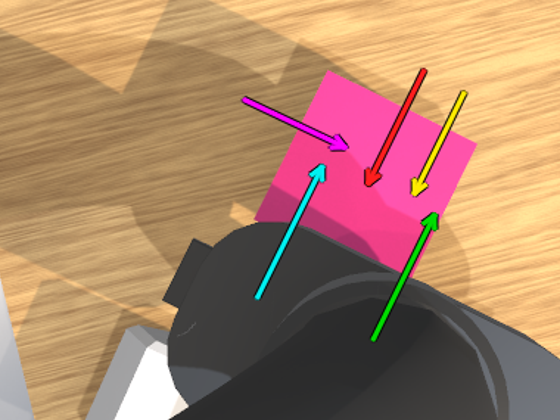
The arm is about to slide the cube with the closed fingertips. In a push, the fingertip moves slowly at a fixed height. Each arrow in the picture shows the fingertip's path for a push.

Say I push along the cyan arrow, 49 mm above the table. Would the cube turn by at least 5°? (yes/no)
yes

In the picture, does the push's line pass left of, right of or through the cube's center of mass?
Left of it

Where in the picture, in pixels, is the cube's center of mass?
[365, 183]

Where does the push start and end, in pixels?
From [257, 297] to [322, 166]
